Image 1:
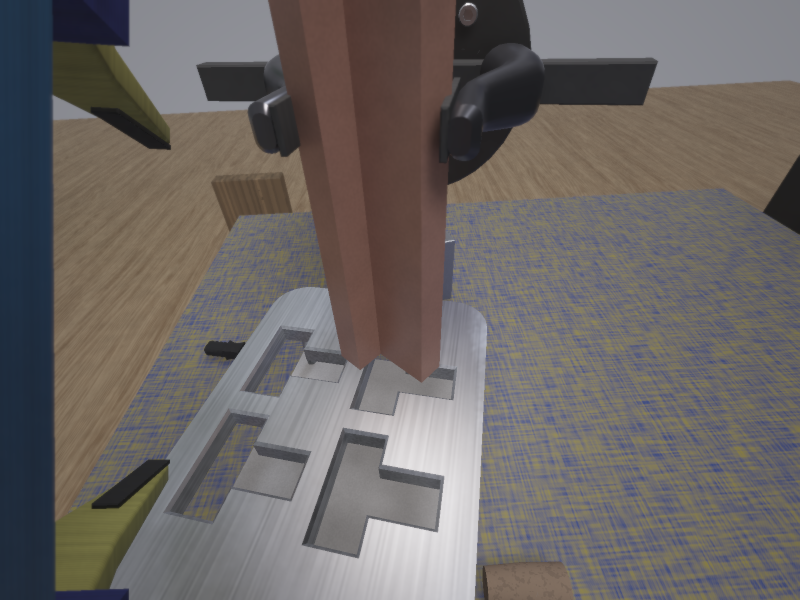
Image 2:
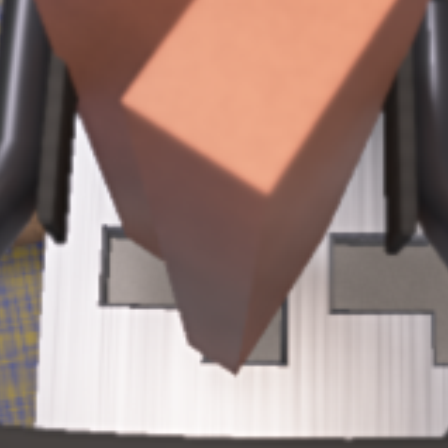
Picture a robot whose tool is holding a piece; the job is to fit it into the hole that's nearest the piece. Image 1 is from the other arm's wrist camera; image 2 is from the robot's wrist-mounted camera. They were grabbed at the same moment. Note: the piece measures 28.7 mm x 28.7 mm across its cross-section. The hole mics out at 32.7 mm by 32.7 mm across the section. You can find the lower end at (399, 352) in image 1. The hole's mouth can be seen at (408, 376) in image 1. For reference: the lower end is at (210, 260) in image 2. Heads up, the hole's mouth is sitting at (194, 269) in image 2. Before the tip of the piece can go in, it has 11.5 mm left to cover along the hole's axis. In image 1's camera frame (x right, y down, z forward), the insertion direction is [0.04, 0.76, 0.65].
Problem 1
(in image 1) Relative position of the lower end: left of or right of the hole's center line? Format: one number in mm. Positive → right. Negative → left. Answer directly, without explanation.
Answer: -2.9
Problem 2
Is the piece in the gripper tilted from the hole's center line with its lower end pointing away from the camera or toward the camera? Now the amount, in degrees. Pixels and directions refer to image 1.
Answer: 0.0°
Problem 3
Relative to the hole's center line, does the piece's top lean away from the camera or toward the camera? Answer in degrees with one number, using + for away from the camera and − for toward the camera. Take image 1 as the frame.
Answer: 0.0
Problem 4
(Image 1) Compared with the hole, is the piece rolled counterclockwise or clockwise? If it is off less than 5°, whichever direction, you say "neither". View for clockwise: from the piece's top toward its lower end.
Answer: clockwise
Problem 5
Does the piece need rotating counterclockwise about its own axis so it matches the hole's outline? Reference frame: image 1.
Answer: yes
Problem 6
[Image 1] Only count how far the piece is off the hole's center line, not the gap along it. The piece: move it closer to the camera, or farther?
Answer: Closer
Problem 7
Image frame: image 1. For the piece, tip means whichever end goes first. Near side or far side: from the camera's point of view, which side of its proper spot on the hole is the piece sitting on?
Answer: Far side
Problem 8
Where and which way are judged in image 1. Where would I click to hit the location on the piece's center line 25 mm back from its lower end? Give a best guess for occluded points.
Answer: (396, 298)
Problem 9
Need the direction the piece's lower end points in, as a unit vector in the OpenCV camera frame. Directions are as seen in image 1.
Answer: [0.04, 0.76, 0.65]
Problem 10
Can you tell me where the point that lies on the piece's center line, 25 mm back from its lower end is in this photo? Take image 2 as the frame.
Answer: (209, 228)
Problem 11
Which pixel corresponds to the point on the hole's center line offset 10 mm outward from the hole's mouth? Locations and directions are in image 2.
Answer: (192, 258)
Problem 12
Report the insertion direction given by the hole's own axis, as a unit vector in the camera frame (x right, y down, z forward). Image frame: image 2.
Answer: [-0.07, 0.35, 0.93]
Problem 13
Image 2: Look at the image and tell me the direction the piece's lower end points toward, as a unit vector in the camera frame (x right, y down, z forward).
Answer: [-0.07, 0.35, 0.93]
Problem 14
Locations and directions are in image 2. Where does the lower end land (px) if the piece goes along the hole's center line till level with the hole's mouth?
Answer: (211, 272)
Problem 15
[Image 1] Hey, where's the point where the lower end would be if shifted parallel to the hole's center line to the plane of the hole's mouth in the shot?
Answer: (400, 373)
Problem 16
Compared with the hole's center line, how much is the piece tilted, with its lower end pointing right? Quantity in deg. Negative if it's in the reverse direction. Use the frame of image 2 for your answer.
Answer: 0.0
